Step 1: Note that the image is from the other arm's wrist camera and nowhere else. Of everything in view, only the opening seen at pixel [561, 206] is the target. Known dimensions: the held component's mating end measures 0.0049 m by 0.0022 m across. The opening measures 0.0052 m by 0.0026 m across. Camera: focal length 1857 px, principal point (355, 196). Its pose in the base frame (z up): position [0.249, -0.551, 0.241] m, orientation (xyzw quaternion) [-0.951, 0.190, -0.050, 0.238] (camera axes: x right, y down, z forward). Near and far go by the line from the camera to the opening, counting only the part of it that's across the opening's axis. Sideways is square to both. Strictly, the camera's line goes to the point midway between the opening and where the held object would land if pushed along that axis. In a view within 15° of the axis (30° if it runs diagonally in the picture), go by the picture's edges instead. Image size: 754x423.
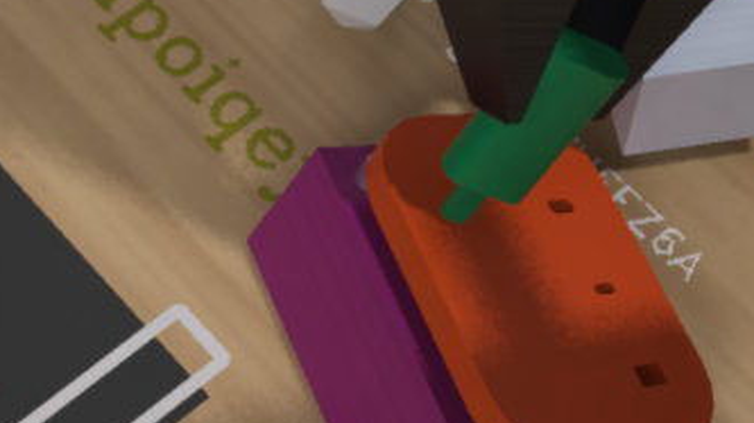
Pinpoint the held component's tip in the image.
(451, 216)

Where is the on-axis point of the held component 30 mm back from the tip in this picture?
(556, 86)

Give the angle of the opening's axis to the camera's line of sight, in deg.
52°

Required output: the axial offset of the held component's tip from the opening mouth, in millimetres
1.6 mm

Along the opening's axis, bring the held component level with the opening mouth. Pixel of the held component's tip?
(446, 222)

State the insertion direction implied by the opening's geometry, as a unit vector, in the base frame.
[-0.51, 0.00, -0.86]

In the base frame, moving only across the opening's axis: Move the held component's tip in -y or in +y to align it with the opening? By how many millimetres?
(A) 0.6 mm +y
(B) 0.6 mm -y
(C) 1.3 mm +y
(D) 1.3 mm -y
C

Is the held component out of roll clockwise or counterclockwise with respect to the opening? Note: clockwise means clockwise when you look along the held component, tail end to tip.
clockwise

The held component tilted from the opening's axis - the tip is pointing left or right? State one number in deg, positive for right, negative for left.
2

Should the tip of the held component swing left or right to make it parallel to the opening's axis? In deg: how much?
left, 2°

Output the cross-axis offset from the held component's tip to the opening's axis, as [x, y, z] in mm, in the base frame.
[21.1, 1.3, -12.4]

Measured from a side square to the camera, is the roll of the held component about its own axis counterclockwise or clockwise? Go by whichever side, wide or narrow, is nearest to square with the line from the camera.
counterclockwise

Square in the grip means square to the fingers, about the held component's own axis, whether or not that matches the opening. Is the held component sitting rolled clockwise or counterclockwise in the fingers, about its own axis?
clockwise

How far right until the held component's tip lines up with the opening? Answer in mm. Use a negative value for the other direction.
11.3

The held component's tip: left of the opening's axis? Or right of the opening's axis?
left

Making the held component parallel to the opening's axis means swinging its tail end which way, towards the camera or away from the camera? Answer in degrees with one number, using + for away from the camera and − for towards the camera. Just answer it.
-1

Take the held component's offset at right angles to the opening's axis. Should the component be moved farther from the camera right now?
Yes

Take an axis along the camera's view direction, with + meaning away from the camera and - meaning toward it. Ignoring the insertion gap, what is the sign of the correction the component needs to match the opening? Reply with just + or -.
+
